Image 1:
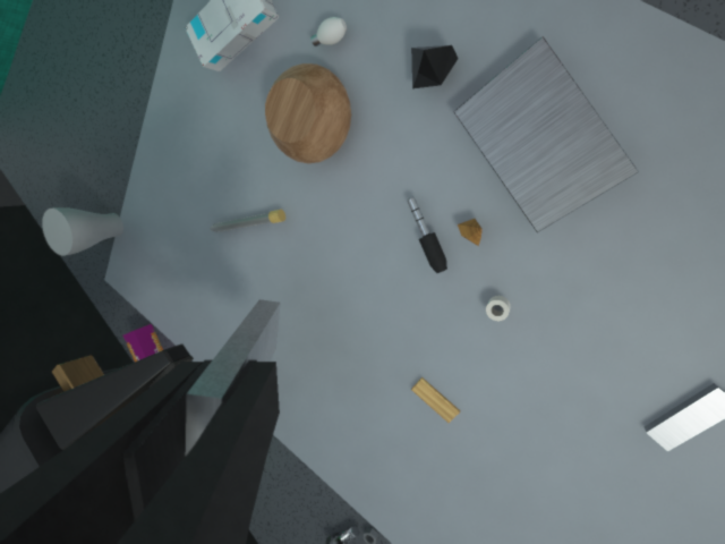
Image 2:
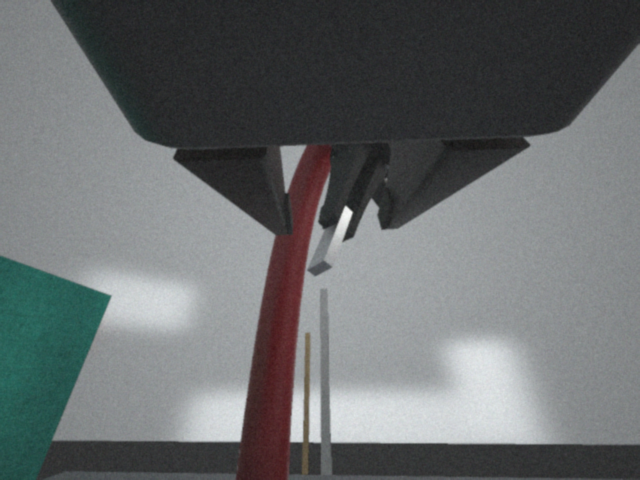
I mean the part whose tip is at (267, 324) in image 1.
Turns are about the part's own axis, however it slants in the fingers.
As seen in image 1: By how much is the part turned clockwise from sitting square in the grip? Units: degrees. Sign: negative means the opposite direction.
+8.7
